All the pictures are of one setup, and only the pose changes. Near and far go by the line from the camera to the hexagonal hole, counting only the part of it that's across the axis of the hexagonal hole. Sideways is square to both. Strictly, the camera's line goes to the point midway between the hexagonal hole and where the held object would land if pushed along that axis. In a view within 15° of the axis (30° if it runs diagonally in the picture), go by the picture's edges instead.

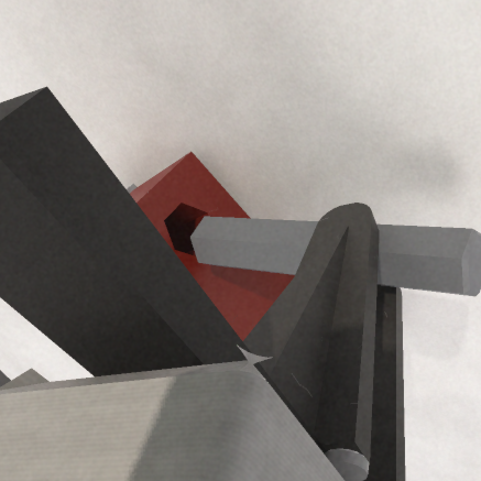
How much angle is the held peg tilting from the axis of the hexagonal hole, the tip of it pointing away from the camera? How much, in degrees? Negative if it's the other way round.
-1
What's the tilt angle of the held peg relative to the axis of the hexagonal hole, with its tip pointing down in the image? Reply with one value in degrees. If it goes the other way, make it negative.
-18
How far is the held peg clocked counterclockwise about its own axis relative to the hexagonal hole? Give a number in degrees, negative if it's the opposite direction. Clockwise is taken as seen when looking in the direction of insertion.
10
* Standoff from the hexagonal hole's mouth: 6 mm

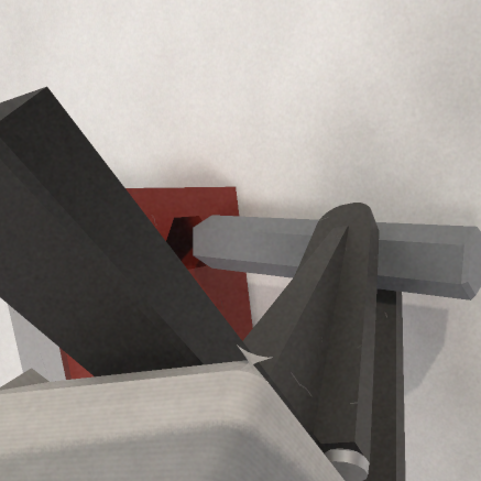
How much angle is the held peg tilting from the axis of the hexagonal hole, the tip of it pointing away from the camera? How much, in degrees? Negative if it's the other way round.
-1
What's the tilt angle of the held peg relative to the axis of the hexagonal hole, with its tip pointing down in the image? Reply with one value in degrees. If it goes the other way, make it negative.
-4
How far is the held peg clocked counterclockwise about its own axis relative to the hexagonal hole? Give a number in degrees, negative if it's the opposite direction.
24
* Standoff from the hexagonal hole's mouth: 4 mm

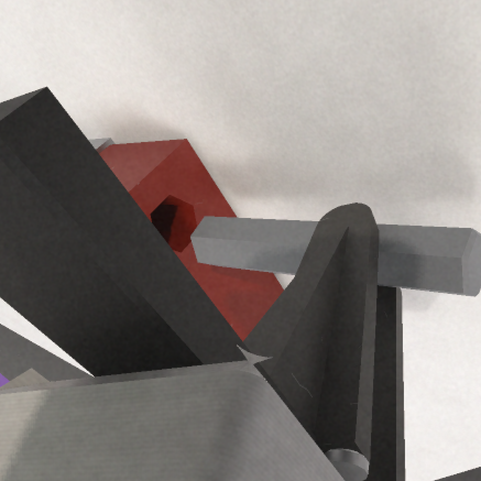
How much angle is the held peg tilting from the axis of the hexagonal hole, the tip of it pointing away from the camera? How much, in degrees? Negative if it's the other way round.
0
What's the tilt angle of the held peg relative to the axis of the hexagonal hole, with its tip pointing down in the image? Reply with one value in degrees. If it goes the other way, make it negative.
0
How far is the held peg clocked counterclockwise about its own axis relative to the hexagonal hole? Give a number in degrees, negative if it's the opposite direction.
7
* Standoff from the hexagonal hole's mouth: 10 mm

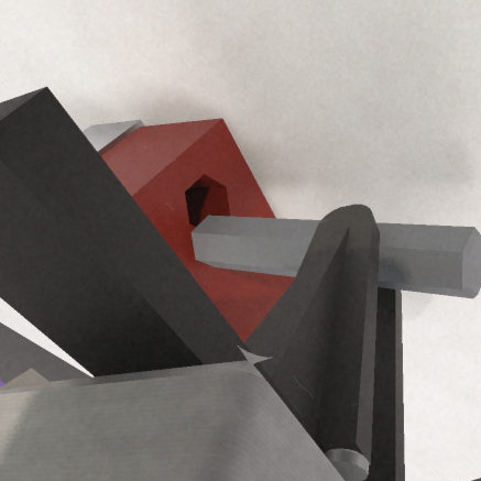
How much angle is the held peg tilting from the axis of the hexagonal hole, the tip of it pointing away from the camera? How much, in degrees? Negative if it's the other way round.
0
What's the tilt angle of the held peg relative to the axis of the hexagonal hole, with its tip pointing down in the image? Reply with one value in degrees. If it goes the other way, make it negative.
0
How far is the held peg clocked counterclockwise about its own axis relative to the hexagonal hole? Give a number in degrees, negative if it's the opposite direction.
0
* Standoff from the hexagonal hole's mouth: 0 mm
